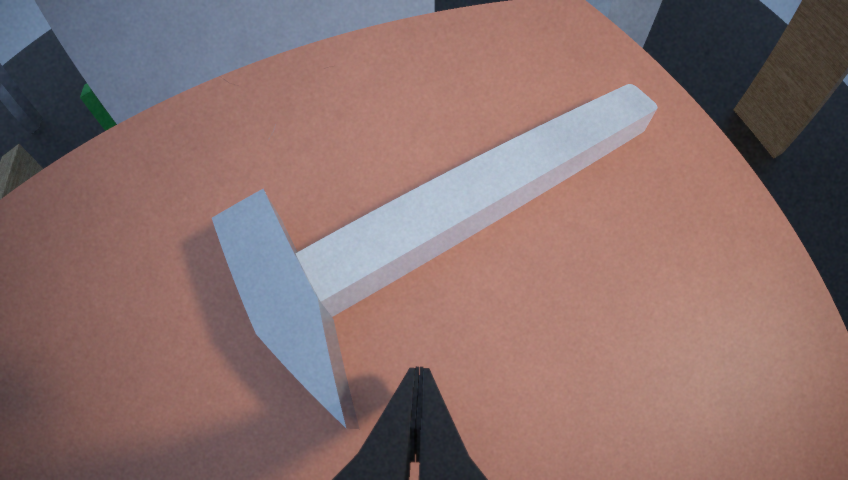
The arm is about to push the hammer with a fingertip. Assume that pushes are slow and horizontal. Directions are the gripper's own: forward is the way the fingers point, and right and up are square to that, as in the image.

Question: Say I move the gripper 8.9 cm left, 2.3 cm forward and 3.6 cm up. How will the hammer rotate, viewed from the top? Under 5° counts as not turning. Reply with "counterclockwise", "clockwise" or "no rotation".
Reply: clockwise
